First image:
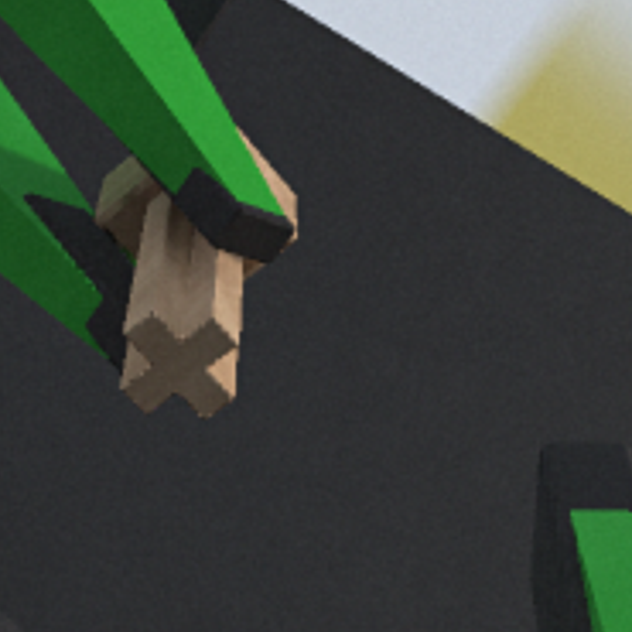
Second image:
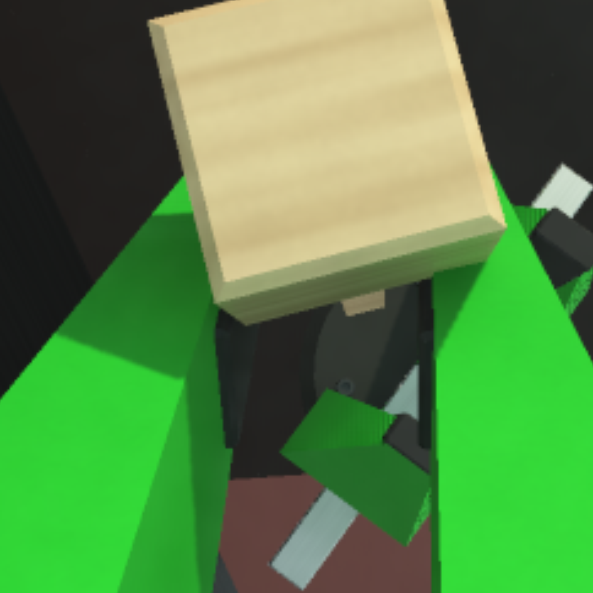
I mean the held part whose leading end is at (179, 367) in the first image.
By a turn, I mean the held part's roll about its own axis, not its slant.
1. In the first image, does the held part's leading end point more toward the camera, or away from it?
Toward
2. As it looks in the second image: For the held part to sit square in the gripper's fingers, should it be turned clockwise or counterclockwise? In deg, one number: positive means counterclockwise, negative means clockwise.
-15
